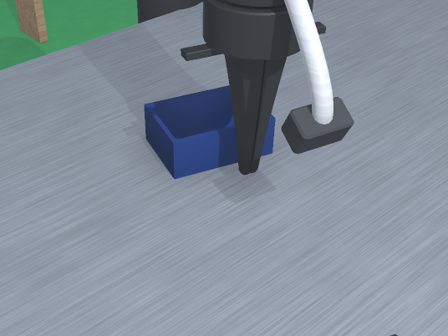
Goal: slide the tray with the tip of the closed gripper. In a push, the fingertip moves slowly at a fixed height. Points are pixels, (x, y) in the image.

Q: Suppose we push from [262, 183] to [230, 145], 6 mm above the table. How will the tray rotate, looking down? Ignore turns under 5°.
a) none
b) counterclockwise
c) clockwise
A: b
